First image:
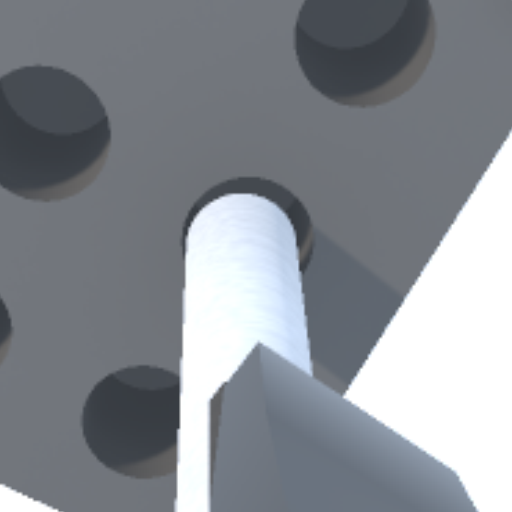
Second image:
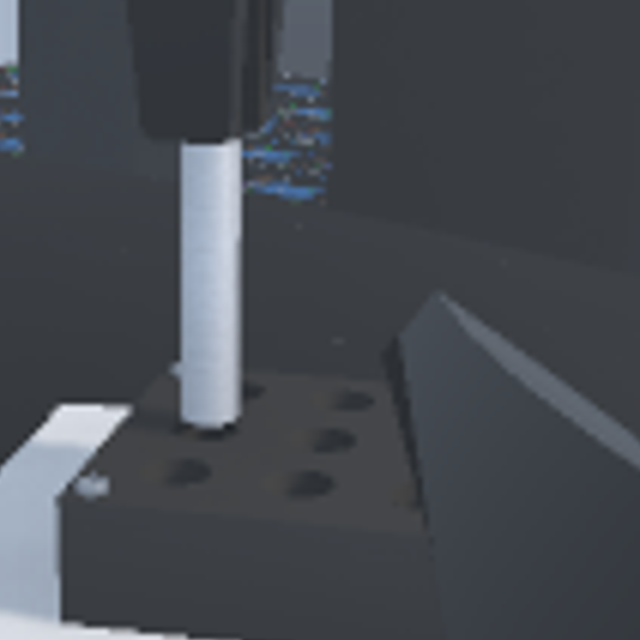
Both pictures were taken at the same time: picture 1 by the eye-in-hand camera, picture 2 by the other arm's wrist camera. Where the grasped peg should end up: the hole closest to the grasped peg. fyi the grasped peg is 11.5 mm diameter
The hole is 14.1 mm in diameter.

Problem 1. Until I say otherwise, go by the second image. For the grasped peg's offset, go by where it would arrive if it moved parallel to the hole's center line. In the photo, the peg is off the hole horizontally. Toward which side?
The right side
